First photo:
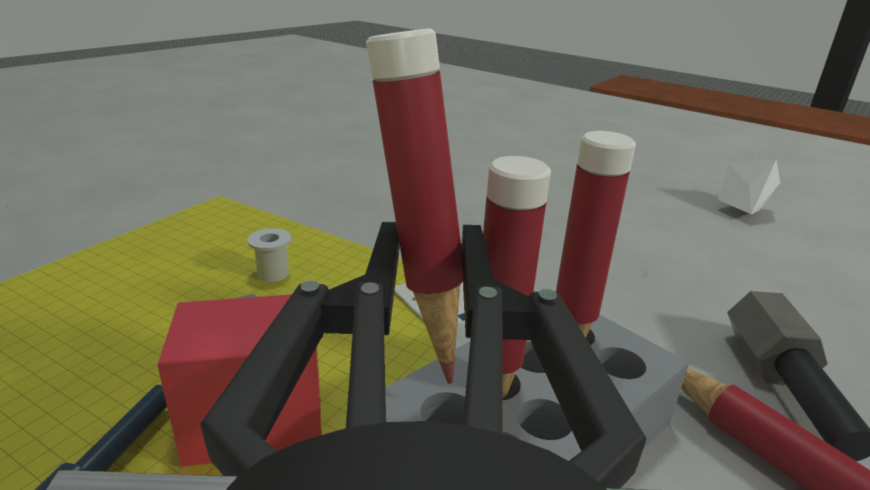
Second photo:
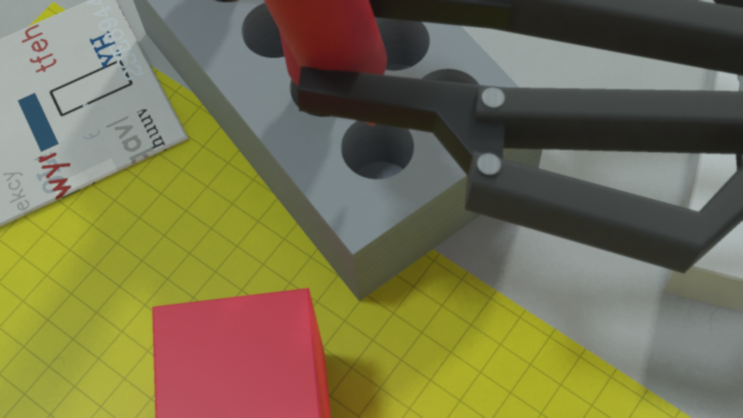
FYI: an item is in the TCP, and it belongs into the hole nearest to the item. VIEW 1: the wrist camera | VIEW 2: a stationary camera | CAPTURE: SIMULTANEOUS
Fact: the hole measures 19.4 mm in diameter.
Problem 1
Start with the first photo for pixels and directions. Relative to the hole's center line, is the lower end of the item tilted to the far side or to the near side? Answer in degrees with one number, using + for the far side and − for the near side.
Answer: -5.2
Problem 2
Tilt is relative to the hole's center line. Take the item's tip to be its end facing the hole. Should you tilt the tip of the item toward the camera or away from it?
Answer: away
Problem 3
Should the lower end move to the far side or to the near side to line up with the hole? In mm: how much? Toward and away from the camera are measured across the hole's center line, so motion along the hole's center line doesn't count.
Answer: near side, 0.9 mm
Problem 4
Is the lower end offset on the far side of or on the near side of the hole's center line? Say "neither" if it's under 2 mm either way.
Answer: neither
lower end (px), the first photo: (450, 382)
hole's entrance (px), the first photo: (448, 411)
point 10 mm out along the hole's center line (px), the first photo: (449, 389)
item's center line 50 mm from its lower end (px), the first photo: (430, 246)
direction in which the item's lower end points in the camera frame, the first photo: [0.13, 0.92, 0.37]
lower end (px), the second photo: (372, 122)
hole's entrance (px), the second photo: (377, 146)
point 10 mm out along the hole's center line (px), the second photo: (376, 127)
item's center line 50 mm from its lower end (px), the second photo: (335, 40)
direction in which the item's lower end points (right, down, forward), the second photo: [0.15, 0.28, 0.95]
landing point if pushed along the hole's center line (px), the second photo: (373, 146)
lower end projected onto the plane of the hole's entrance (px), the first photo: (448, 409)
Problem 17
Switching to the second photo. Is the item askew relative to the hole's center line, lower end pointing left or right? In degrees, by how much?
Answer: right, 7.3°
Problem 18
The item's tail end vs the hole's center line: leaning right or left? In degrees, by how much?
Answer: left, 7.3°
